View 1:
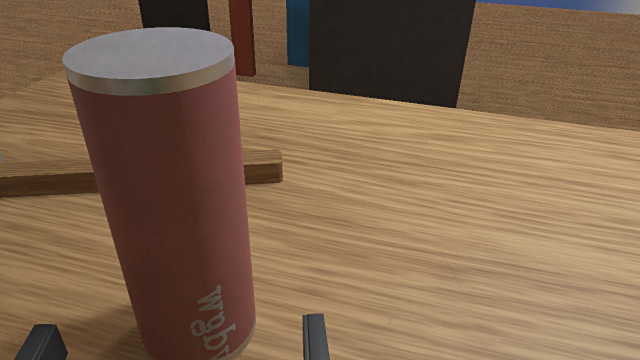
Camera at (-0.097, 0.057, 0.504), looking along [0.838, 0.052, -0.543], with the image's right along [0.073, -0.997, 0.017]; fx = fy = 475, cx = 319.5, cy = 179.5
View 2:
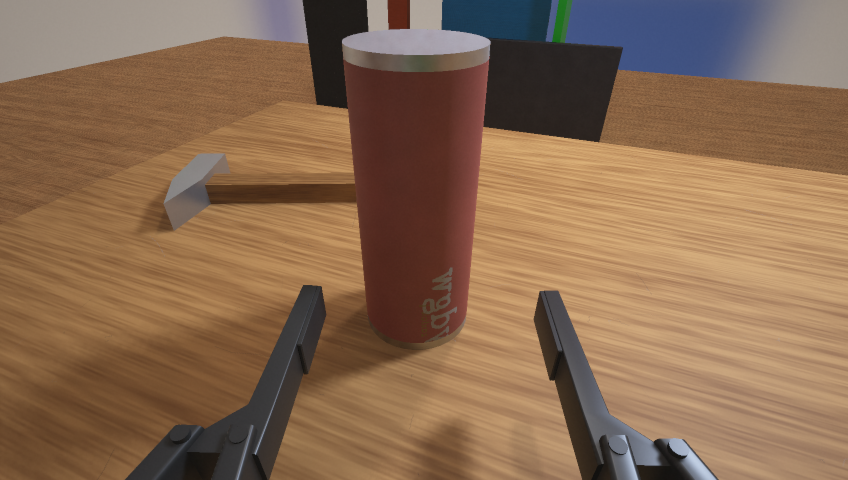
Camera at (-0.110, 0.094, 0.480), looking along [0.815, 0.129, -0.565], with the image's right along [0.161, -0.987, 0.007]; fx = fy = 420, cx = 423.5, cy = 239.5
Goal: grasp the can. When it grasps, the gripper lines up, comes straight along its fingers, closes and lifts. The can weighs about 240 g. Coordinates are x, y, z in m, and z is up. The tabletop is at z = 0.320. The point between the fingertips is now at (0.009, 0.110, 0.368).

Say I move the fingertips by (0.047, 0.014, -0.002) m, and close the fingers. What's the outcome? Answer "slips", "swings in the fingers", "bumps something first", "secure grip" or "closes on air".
secure grip

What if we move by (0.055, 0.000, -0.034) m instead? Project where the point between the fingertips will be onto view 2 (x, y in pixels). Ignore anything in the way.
(444, 280)

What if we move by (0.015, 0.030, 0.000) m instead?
(365, 271)

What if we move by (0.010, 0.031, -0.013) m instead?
(362, 301)
